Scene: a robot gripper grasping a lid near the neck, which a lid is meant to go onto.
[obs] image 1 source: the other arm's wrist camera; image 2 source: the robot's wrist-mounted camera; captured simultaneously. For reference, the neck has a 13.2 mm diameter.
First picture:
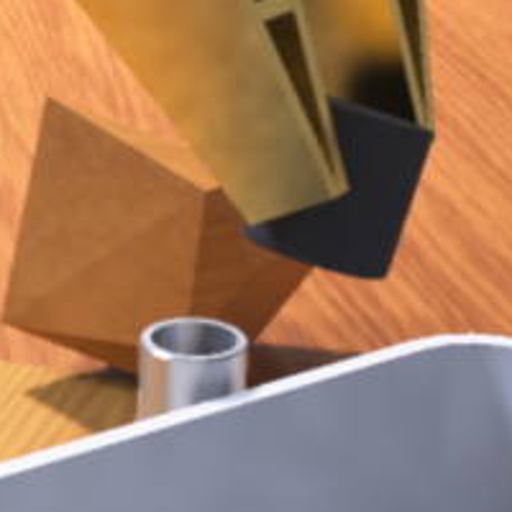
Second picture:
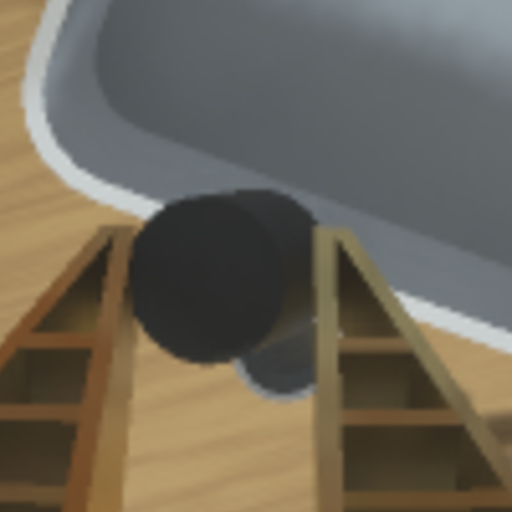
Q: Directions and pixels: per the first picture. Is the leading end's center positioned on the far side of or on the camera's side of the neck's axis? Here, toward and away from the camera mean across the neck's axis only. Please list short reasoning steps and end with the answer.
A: The first picture: leading end at (314, 256), neck at (194, 338)
The second picture: leading end at (258, 265), neck at (284, 352)
Let g be the gap along the axis, d the offset away from the first picture's camera, and s the offset to the right in the first picture
s ≈ 13.7 mm
In the first picture it looks 10.2 mm out along the axis: 0.92 g + 0.39 d - 0.01 s = 10.2
In the second picture it looks -3.6 mm across the axis (right is positive): -0.85 d - 0.53 s = -3.6
Solving: g = 13.1 mm, d = -4.3 mm
Answer: Camera's side
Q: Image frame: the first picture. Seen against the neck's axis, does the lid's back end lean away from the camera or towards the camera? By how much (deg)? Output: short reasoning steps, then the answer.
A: If it were straight, the lid would be seen about 70° from end-on
It's seen about 82° from end-on
Its back end leans 82 - 70 = 12° away from the camera, so its leading end points towards the camera
Answer: Away, 12°
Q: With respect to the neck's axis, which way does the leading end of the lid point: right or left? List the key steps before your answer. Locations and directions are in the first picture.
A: Leading end at (314, 256)
10 mm back along its center line: (340, 173)
If it were straight, that would be at (320, 173)
The difference has a component of 21.3 px right
At about 8.72 px/mm, that's 21.3 / 8.72 = 2.4 mm
Its back end leans asin(2.4 / 10) = 14° that way, so its leading end points left
Answer: Left
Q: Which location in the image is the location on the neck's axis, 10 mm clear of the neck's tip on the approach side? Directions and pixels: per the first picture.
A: (197, 261)
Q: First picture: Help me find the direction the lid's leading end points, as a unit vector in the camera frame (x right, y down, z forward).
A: [-0.29, 0.92, 0.25]
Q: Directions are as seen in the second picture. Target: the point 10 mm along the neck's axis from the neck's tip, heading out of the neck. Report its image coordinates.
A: (282, 376)
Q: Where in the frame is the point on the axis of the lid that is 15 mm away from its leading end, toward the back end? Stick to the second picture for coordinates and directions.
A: (212, 278)
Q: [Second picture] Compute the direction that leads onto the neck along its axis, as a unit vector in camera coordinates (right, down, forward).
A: [0.03, -0.14, 0.99]
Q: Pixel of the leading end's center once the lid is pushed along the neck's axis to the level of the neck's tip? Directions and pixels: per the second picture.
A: (262, 241)
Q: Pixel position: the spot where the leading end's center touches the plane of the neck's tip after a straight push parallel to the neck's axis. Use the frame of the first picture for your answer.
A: (306, 358)
